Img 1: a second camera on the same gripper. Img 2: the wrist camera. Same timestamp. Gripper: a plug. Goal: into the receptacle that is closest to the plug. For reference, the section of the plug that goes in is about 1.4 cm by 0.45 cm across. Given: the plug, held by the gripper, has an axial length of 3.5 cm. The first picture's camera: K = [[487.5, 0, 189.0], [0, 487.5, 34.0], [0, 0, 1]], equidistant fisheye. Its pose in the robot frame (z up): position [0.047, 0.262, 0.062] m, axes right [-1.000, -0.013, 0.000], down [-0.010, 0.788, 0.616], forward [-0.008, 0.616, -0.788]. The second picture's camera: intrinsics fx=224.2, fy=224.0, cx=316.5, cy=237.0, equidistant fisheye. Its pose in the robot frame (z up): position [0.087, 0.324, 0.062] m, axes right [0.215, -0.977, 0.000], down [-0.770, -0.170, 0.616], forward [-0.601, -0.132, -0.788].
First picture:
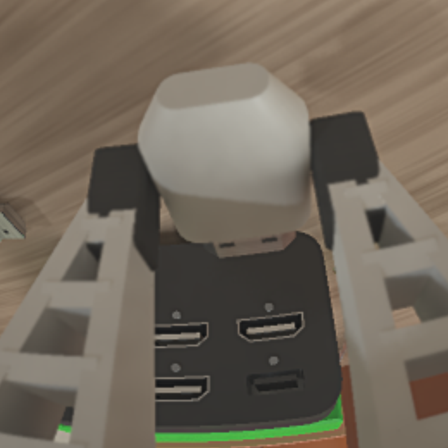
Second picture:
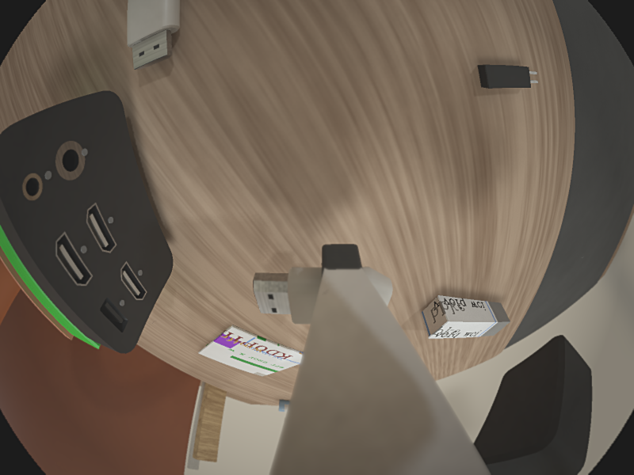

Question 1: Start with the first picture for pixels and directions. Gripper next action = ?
It's lined up and straight, so guide it straight in.
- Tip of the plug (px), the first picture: (250, 242)
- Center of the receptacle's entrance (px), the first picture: (270, 327)
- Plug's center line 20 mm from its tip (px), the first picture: (232, 169)
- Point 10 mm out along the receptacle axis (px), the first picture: (267, 315)
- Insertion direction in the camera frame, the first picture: [0.21, 0.77, 0.60]
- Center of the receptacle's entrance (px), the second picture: (132, 283)
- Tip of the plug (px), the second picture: (258, 296)
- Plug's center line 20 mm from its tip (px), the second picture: (333, 297)
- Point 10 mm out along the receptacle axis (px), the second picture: (152, 286)
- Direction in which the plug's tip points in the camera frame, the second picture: [-1.00, 0.00, 0.00]
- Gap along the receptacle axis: 47.1 mm
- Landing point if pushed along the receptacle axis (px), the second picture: (133, 284)
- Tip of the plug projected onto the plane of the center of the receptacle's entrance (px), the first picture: (271, 327)
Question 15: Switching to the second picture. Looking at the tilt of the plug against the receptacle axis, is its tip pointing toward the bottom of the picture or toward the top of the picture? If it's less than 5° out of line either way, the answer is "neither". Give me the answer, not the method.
neither
